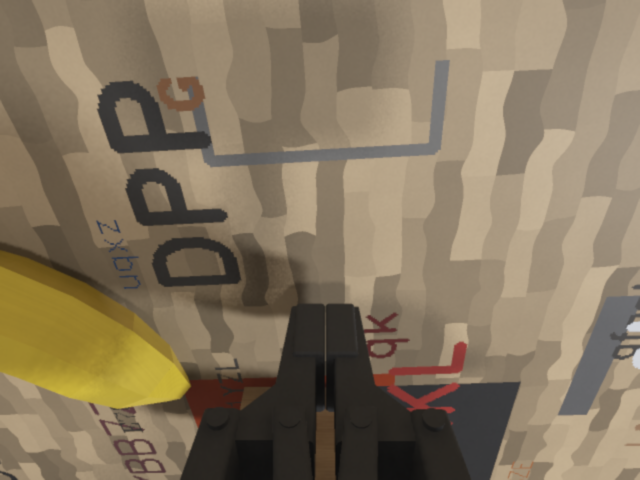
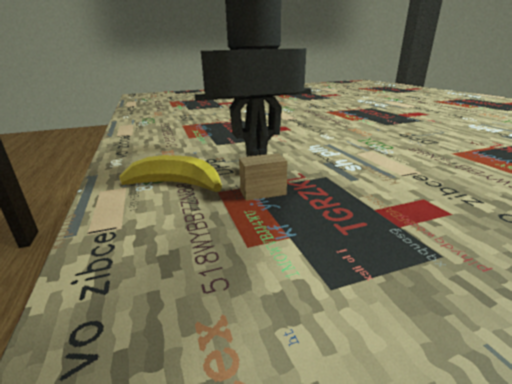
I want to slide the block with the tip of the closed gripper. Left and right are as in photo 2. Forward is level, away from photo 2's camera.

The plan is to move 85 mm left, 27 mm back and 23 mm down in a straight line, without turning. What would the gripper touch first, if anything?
The banana
